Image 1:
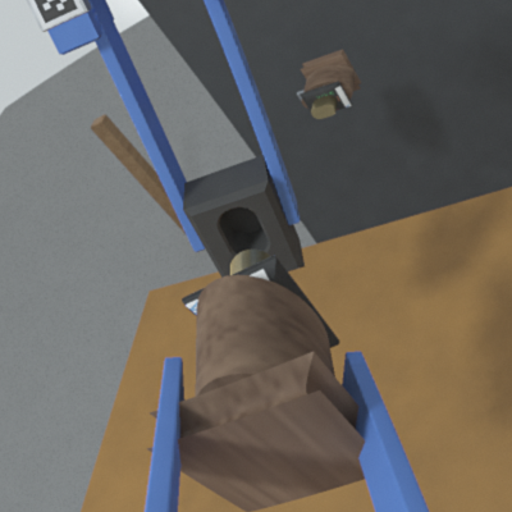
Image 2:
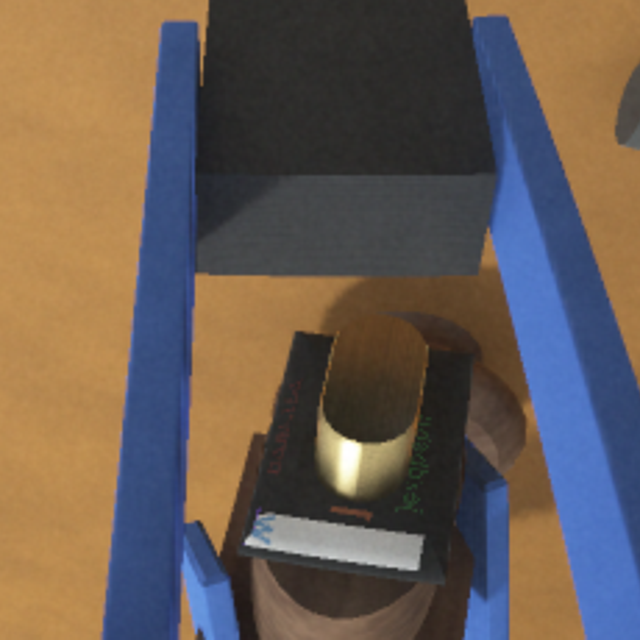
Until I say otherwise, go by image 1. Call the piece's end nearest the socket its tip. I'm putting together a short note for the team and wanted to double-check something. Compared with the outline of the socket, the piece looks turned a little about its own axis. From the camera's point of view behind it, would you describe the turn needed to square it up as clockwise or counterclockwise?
Clockwise
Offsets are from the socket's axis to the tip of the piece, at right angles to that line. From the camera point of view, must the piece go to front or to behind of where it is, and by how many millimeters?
To behind, 9.8 mm
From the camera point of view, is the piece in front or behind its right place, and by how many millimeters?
In front, 9.8 mm
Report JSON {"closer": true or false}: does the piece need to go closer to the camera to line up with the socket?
{"closer": false}
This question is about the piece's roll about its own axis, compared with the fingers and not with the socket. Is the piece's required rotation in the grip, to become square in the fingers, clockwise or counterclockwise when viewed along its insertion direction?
Clockwise
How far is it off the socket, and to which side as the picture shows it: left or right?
4.3 mm to the right
